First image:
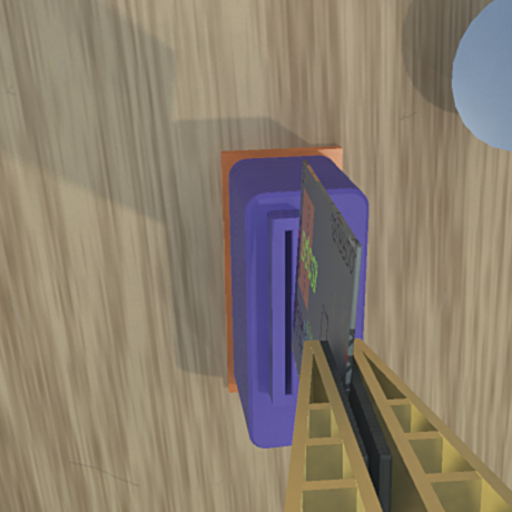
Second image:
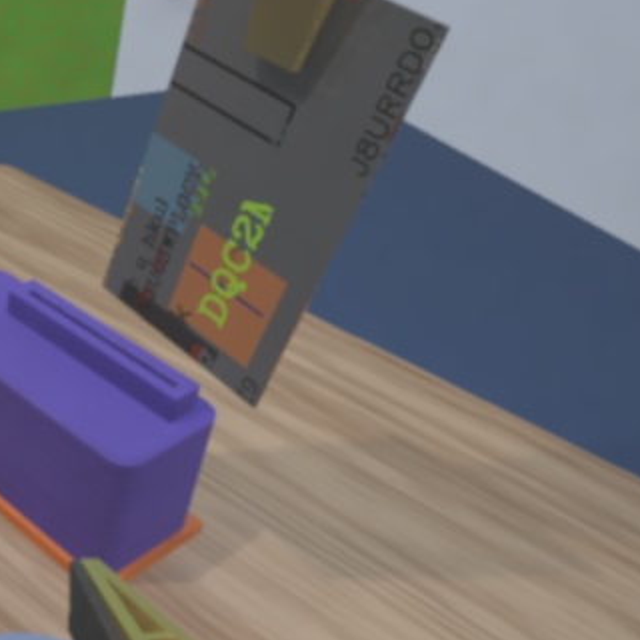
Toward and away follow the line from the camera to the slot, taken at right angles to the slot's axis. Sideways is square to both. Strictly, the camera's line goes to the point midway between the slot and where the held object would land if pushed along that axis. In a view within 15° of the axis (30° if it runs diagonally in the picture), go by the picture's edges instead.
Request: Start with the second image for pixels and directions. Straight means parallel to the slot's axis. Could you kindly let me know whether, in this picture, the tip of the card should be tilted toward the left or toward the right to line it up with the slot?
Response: The tip should be tilted toward the right.

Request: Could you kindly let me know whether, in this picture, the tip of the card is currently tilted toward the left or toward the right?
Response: The tip is tilted toward the left.

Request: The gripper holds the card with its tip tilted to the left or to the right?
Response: The tip is tilted to the left.

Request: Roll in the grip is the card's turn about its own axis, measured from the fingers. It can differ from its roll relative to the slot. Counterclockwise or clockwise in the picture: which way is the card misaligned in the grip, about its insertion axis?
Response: clockwise

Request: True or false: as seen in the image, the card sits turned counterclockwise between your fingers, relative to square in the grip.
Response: False

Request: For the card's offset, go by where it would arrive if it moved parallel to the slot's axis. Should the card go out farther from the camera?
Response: Yes

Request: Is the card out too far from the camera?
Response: No

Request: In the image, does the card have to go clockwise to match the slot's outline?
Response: No.

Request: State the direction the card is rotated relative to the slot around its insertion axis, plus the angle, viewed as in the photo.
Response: clockwise, 3.8°

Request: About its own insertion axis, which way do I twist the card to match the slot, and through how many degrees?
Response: Counterclockwise, through 3.8 degrees.

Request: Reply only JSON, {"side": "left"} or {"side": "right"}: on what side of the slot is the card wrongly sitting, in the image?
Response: {"side": "right"}

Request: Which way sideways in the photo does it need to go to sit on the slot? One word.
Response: left
